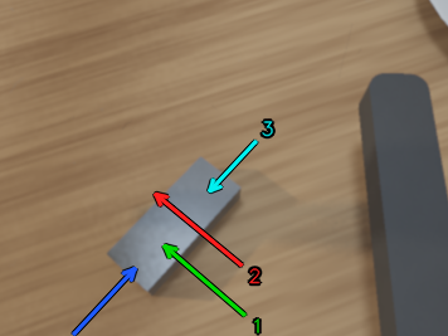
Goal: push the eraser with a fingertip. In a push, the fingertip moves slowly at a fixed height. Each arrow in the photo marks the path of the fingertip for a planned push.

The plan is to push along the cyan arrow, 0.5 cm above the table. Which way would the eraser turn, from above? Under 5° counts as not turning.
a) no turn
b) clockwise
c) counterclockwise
a
